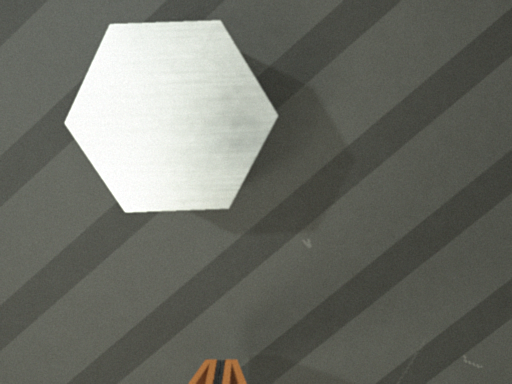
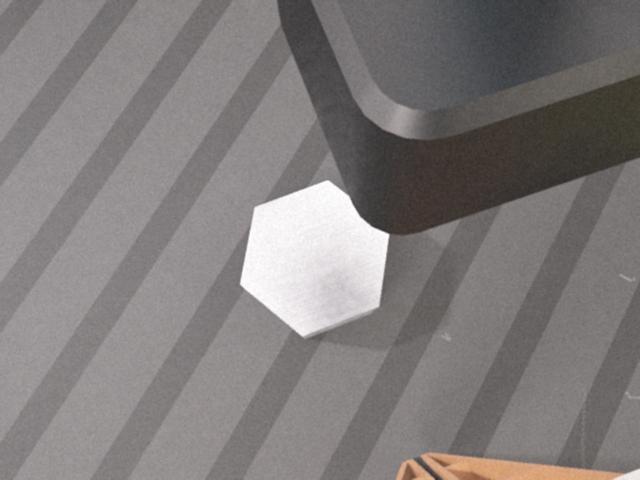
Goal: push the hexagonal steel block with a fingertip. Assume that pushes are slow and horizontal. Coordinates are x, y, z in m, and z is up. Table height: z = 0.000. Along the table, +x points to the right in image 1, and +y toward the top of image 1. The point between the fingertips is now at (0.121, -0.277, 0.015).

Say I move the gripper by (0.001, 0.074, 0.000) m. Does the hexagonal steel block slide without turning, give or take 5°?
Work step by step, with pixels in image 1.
The push goes from (221, 378) to (222, 121).
In image 1, it goes mostly up.
The center of mass is at (181, 120).
The push's line passes right of the center of mass.
Pushing up, right of the center of mass, turns it counterclockwise.
Answer: No.

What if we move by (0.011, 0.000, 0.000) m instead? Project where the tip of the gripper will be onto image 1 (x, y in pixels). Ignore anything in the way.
(259, 378)
